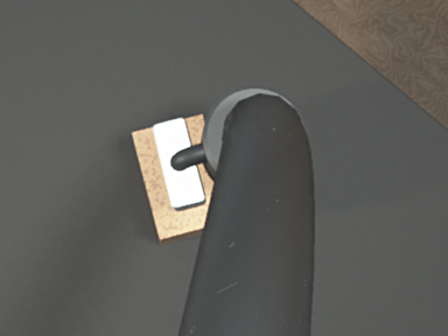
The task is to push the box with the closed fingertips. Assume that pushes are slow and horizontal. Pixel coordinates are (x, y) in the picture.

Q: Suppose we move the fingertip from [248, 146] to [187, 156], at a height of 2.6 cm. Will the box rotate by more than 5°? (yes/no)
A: yes
